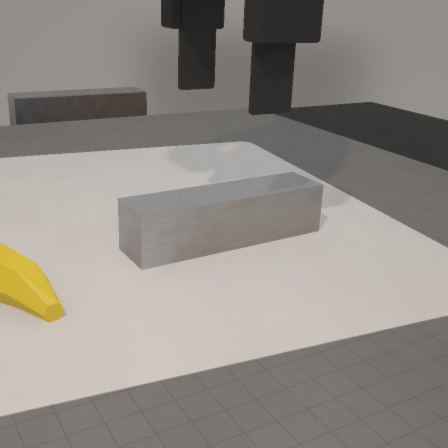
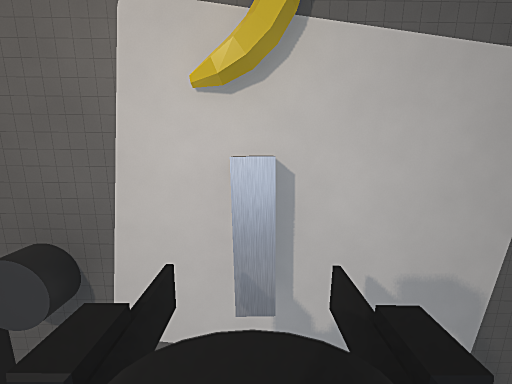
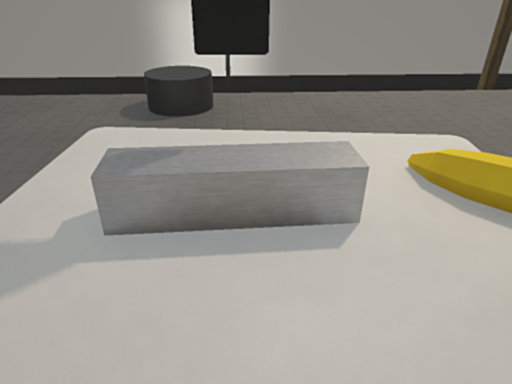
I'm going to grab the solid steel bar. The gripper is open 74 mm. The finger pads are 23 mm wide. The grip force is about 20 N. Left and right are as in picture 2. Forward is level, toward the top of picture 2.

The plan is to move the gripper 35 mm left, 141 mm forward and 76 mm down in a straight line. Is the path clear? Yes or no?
No
